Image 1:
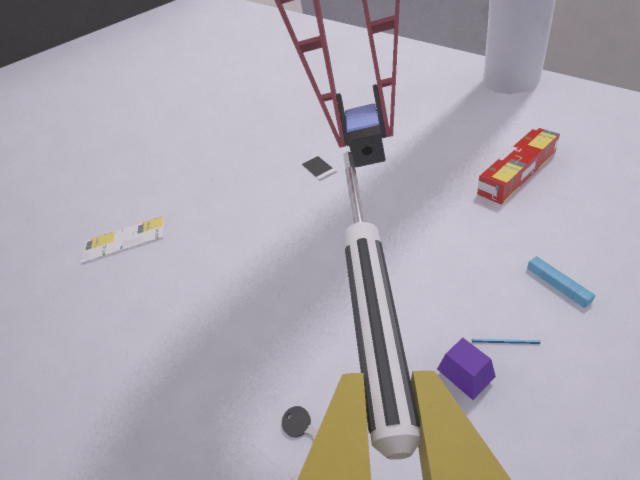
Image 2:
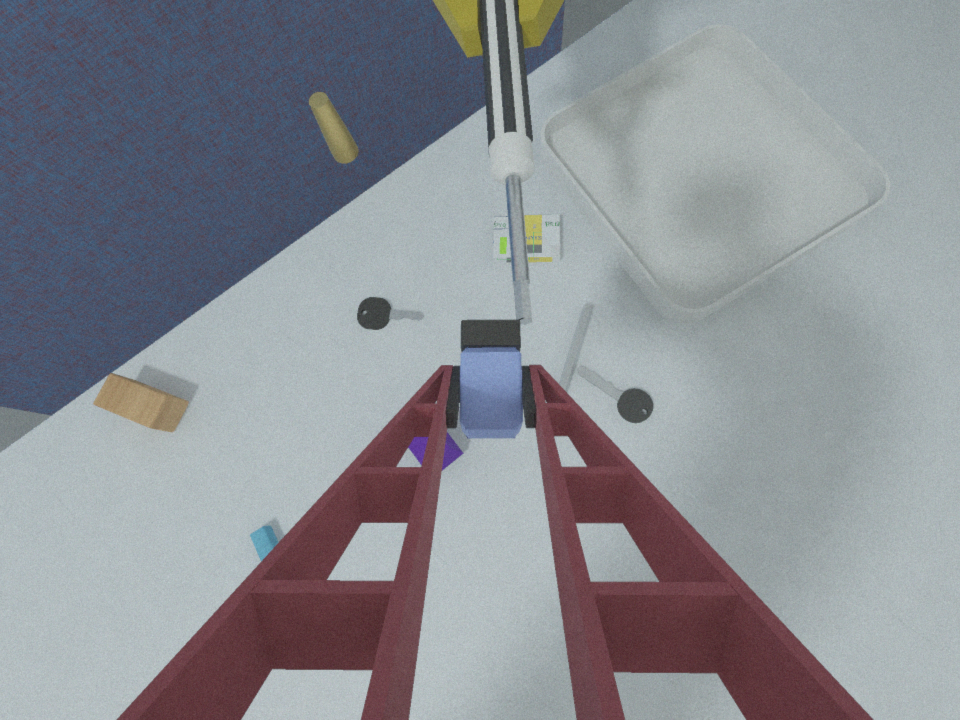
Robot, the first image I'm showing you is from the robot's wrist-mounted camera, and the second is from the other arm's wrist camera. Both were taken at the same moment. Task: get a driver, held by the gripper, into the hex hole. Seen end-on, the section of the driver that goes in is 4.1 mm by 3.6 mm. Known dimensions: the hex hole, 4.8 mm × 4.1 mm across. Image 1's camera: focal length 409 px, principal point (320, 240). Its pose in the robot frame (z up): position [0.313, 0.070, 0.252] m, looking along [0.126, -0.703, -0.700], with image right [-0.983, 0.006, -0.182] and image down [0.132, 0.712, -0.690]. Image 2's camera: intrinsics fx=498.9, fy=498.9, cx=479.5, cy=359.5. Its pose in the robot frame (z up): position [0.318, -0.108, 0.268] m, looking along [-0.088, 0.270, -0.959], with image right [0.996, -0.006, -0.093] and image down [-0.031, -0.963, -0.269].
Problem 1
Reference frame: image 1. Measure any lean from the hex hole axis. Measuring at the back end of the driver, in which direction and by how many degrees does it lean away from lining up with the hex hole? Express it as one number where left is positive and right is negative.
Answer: -2°

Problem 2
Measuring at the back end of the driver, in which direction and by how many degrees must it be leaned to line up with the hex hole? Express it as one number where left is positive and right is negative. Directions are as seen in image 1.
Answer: +2°

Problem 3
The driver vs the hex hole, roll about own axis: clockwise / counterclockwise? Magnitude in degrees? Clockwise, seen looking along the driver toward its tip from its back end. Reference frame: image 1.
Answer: Hard to tell from this view: probably between 27 degrees clockwise and 1 degree counterclockwise. A closer look or another angle would help.
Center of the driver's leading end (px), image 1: (347, 154)
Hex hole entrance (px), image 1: (367, 151)
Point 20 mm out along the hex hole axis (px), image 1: (372, 184)
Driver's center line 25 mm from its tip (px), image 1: (354, 197)
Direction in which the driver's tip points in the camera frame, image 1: [-0.06, -0.75, 0.66]
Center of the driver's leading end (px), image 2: (524, 321)
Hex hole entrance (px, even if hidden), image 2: (490, 331)
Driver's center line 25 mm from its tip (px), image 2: (517, 229)
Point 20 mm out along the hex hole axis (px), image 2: (489, 255)
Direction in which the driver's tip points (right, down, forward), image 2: [0.04, 0.94, -0.33]
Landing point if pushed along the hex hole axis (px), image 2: (524, 328)
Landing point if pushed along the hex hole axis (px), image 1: (347, 152)
